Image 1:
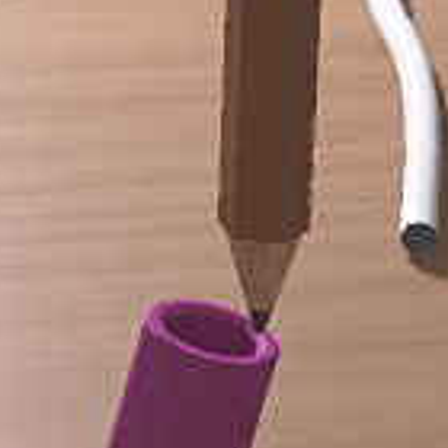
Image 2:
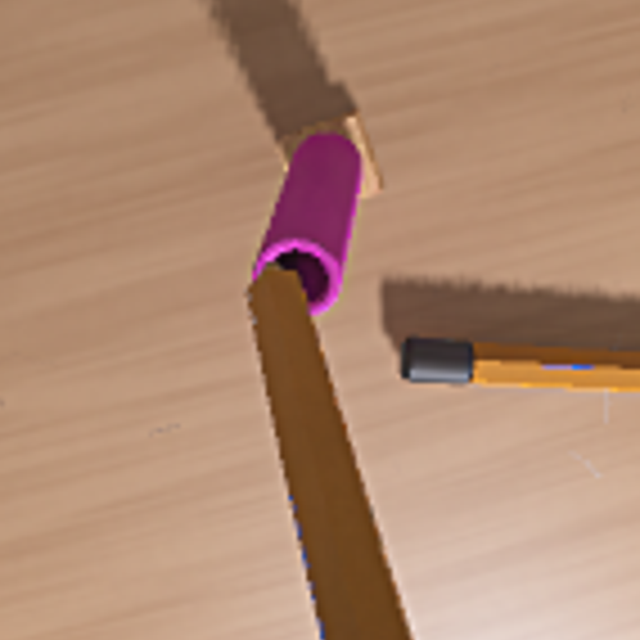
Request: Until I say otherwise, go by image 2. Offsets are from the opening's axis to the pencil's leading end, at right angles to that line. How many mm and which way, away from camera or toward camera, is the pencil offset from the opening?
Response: 2 mm toward the camera.

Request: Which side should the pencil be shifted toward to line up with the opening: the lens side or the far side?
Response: the far side

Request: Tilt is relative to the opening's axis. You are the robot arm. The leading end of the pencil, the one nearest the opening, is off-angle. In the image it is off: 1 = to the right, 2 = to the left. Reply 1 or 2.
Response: 2

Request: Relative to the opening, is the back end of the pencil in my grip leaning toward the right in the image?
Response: Yes

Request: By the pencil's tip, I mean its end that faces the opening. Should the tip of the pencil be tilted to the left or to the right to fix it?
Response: The tip should be tilted to the right.

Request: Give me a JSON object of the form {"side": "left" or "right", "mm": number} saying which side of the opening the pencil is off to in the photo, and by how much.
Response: {"side": "left", "mm": 5}

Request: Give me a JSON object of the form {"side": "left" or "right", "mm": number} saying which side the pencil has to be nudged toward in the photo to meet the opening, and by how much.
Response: {"side": "right", "mm": 5}

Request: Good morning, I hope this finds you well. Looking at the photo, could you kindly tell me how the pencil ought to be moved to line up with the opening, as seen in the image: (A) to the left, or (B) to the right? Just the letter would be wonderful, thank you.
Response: B
